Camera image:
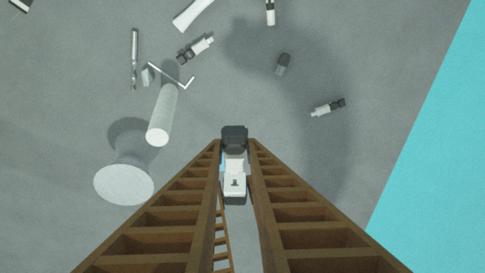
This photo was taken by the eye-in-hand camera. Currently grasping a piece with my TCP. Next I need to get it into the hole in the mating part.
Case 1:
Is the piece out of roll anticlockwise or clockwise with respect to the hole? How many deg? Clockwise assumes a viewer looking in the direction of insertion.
Unclear from this view: somewhere between 20° clockwise and 15° anticlockwise. I'd look again from closer, or from another side.
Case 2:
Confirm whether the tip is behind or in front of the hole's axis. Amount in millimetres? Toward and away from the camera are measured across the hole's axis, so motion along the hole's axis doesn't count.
2 mm behind
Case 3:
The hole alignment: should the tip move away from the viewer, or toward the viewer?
Toward
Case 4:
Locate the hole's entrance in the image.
[234, 182]
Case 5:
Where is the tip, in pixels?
[234, 170]
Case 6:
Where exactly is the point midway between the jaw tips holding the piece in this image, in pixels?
[234, 142]
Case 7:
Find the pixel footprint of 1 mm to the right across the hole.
1.3
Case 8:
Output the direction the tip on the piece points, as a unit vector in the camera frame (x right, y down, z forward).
[-0.02, 0.48, 0.88]
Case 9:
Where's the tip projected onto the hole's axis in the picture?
[234, 173]
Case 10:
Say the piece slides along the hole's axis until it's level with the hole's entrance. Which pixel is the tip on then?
[234, 180]
